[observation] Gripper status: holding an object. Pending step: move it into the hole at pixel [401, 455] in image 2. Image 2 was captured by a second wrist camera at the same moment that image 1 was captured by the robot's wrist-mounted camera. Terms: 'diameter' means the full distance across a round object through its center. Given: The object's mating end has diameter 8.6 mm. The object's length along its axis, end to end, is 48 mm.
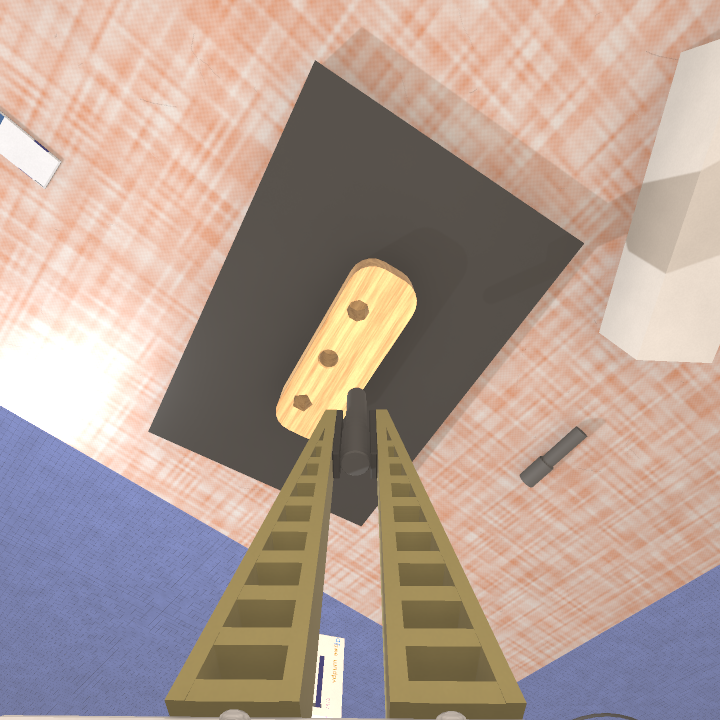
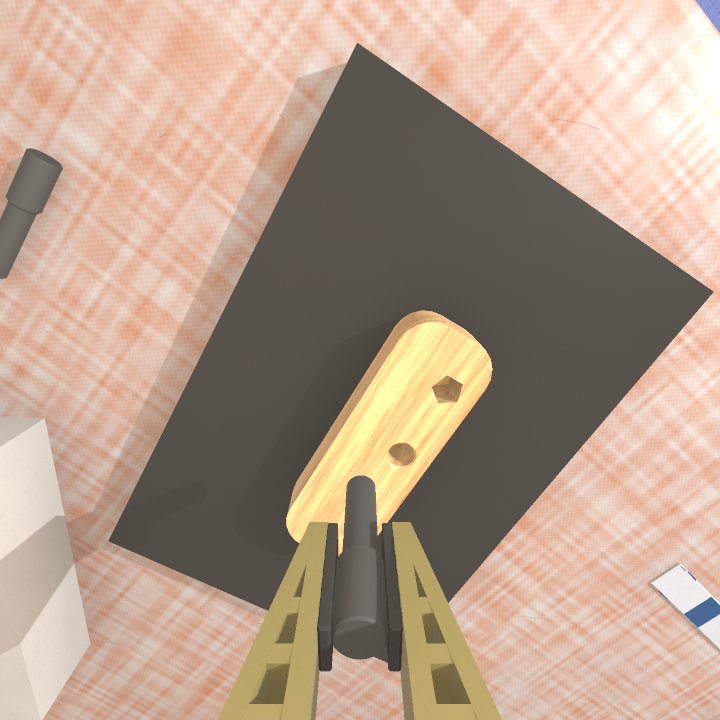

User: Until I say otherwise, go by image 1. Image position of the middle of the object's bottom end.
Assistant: (356, 395)
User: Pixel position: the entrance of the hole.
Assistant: (328, 358)
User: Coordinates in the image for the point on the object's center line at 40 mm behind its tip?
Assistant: (355, 449)
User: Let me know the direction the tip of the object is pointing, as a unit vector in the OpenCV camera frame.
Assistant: [0.00, -0.42, 0.91]
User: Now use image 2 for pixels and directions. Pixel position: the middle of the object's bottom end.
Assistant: (361, 487)
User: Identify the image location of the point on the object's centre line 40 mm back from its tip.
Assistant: (359, 603)
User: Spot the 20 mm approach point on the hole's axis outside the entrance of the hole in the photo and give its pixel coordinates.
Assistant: (406, 489)
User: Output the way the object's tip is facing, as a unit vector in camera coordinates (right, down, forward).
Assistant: [0.01, -0.31, 0.95]
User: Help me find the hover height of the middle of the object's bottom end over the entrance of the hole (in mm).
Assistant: 27.6 mm
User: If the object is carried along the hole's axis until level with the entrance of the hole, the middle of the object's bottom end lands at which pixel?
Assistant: (360, 441)
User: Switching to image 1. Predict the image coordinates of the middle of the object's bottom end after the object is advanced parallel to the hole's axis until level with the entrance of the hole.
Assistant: (357, 369)
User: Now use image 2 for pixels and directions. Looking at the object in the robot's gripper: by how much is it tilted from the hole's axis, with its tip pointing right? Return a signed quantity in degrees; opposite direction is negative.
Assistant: 0
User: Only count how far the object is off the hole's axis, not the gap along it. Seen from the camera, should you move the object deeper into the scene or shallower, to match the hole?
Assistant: Deeper
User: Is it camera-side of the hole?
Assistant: Yes.
